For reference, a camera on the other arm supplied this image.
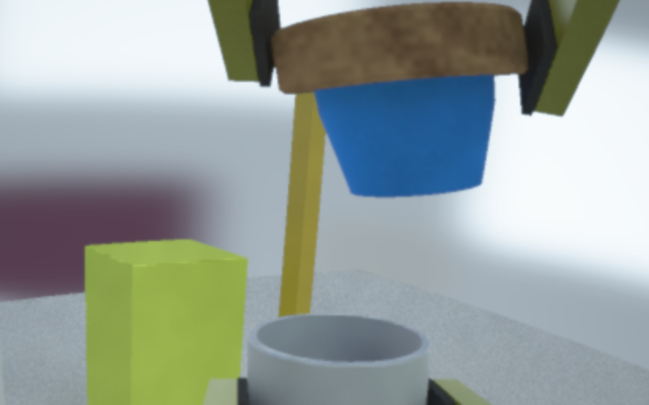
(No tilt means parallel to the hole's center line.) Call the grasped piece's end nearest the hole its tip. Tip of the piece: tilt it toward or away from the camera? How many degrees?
Toward, 5°
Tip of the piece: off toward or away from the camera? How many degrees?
Away, 5°
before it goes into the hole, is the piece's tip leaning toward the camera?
no
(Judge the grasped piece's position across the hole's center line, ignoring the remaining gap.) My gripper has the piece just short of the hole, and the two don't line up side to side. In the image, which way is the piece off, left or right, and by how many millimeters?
Right, 13.1 mm
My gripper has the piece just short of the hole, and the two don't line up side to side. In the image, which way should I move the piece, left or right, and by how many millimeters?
Left, 13.1 mm
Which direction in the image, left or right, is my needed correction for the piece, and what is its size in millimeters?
Left, 13.1 mm
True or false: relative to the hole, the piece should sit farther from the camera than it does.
True
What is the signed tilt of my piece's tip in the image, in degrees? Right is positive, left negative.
8°
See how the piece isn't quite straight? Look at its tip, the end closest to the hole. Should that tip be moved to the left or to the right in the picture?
Left
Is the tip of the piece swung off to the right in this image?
Yes.
